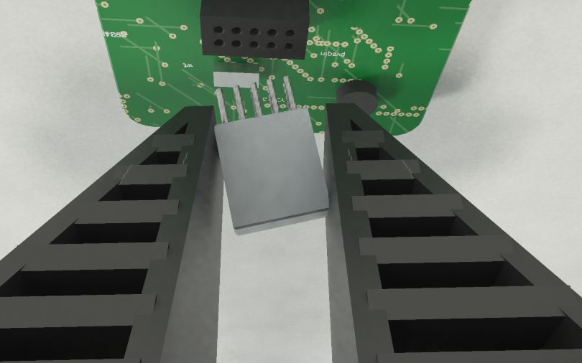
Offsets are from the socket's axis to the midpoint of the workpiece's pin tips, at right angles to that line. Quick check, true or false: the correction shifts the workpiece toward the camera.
True
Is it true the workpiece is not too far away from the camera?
No
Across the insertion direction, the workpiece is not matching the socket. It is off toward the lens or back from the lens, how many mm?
Back from the lens, 6.8 mm.
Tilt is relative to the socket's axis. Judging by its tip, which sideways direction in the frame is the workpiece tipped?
Left
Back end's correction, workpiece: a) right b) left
b
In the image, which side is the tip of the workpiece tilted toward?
Left
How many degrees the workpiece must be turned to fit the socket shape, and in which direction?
4° clockwise
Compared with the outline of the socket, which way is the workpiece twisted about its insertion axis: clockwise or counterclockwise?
It's twisted counterclockwise.
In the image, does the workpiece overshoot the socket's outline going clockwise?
No.
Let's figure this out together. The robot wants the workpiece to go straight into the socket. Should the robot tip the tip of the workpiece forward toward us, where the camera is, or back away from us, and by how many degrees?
Back away from us, 18 degrees.
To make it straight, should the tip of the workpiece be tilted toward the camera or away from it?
The tip should be tilted 18° away from the camera.
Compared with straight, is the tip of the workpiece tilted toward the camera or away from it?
The tip is tilted 18° toward the camera.
